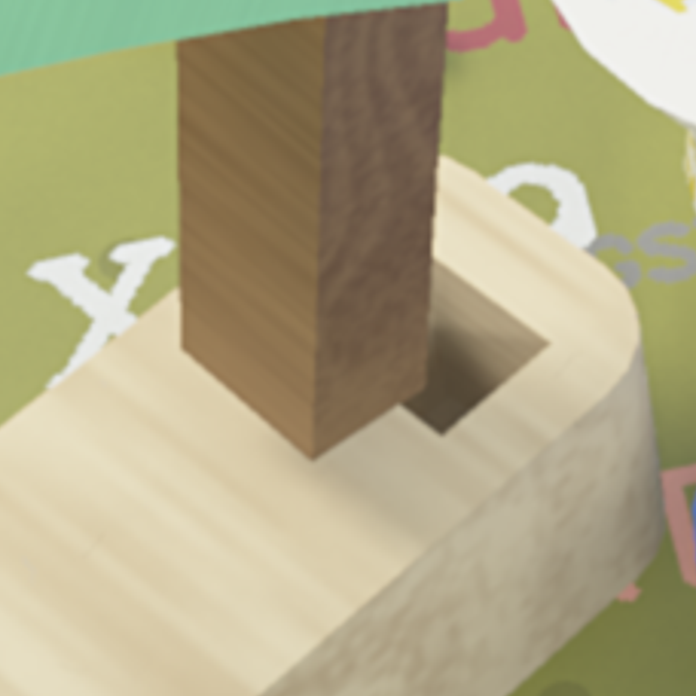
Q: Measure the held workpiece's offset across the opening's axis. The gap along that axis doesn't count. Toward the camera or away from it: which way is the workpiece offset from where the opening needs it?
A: Toward
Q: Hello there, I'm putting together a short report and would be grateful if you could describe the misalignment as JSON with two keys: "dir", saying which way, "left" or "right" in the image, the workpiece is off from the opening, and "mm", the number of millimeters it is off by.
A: {"dir": "left", "mm": 10}
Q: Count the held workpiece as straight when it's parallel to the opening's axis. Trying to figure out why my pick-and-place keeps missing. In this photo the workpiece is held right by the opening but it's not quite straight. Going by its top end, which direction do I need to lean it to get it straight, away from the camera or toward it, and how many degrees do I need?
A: Toward the camera, 1.7°
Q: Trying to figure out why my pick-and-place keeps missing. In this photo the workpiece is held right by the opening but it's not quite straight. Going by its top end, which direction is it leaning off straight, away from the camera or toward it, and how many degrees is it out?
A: Away from the camera, 1.7°
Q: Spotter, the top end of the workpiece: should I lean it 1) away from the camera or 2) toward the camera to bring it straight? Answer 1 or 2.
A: 2
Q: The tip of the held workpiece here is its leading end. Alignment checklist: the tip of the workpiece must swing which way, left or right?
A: right
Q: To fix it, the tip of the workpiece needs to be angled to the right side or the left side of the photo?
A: It needs to be angled to the right side.
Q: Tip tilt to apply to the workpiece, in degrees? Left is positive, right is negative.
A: -10.4°
